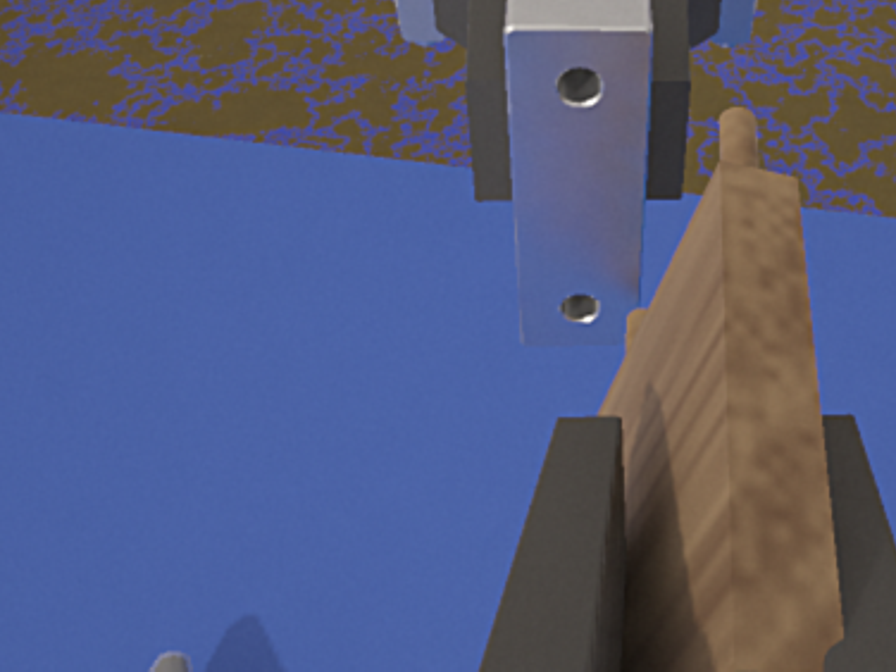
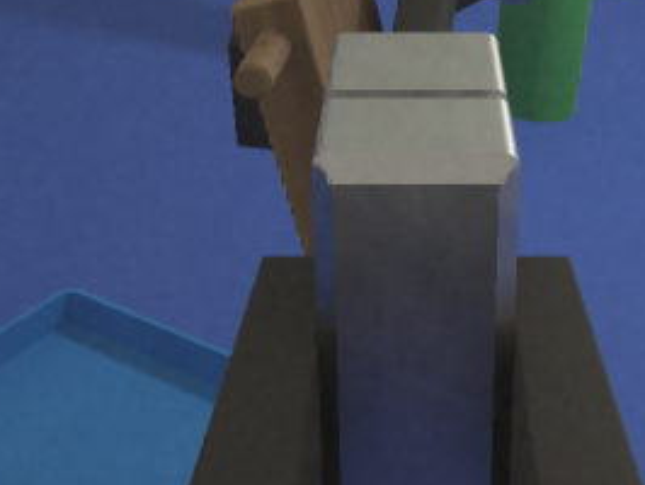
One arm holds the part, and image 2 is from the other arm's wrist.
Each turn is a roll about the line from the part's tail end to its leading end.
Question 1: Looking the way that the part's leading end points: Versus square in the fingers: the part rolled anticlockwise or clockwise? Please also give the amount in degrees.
Clockwise, 19°

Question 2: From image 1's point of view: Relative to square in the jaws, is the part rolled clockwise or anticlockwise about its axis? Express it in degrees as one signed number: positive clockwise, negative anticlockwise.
+19

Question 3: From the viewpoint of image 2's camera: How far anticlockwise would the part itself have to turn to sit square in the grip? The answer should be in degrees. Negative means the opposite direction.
-19

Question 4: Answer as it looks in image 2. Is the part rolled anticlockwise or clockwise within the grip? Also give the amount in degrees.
Anticlockwise, 19°
